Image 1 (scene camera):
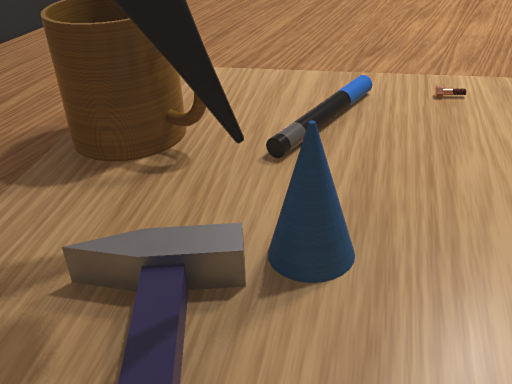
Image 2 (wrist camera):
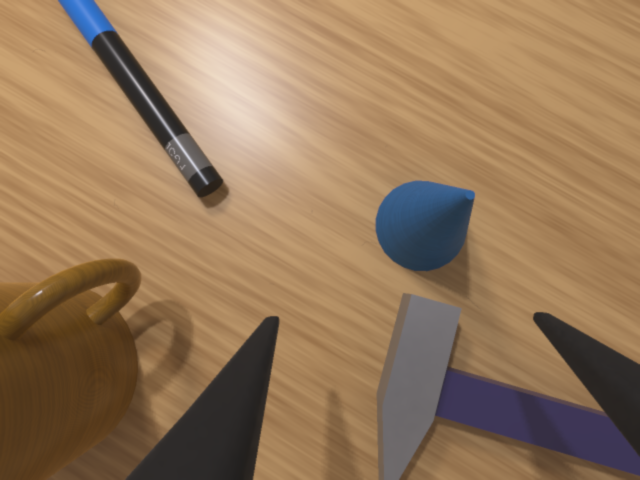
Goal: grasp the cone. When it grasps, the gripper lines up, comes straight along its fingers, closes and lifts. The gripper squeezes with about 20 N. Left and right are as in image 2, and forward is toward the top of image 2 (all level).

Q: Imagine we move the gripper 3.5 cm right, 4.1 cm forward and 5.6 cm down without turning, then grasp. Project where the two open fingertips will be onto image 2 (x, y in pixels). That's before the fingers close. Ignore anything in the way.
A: [370, 219] and [550, 215]

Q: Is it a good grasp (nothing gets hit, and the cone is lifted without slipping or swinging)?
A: Yes

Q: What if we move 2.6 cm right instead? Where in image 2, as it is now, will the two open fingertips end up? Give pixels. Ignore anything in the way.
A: [359, 320] and [614, 316]

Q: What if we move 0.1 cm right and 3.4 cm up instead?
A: [267, 331] and [601, 327]

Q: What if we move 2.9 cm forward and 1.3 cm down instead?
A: [284, 236] and [512, 232]

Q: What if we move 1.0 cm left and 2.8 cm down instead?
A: [262, 314] and [473, 311]

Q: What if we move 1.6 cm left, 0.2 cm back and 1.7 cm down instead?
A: [240, 322] and [467, 319]

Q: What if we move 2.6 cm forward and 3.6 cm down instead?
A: [289, 250] and [489, 246]
